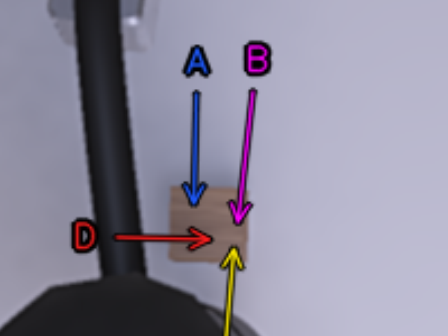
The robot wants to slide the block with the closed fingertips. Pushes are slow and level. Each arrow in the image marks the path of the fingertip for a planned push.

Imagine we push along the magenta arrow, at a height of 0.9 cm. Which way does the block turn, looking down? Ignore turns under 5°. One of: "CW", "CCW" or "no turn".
CW
